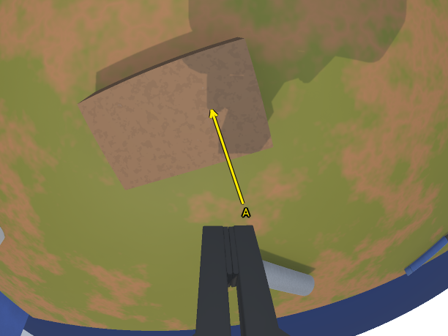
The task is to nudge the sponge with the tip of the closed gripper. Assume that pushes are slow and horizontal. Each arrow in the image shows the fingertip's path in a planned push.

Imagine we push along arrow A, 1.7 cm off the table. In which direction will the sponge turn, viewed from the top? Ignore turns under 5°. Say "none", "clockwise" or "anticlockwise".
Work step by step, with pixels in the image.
The push goes from [242, 203] to [211, 110].
In the image, it goes mostly up.
The center of mass is at [177, 115].
The push's line passes right of the center of mass.
Pushing up, right of the center of mass, turns it counterclockwise.
Answer: anticlockwise
